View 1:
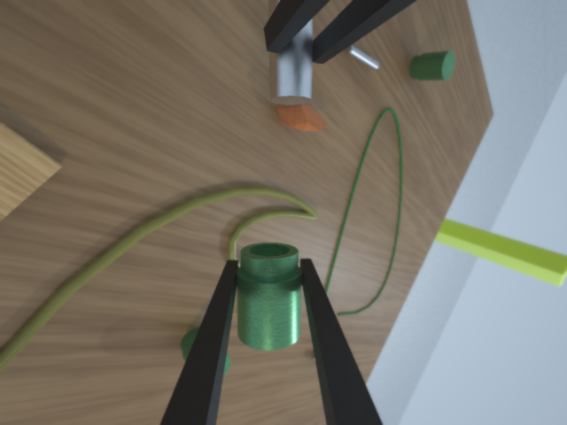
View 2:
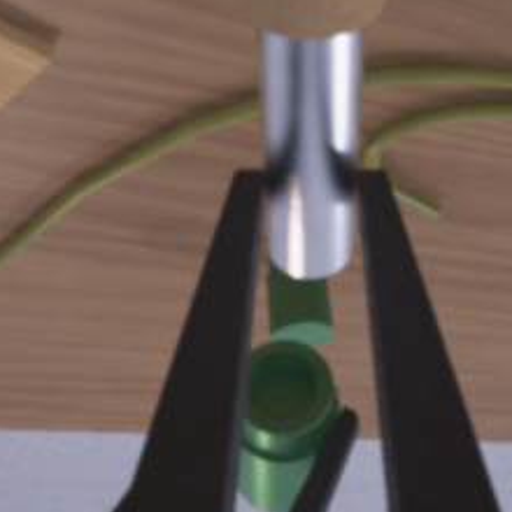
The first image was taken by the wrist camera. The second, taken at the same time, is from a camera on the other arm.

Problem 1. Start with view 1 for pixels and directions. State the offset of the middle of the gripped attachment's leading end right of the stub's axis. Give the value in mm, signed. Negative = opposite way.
-8.4
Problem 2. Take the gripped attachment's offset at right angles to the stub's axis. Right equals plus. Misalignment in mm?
-8.4 mm
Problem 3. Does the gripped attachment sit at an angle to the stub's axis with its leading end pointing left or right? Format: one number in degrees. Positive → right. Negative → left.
1
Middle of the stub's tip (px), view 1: (290, 100)
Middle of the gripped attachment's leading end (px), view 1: (269, 249)
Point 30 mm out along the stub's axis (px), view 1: (290, 181)
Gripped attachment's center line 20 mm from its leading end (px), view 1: (269, 295)
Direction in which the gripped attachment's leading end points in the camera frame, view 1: [0.01, -0.99, -0.16]
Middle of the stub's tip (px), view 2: (310, 241)
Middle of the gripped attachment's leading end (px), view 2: (283, 384)
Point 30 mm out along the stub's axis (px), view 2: (311, 335)
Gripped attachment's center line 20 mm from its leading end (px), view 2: (283, 428)
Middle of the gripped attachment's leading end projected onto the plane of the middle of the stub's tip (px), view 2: (276, 218)
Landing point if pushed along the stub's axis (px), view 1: (267, 101)
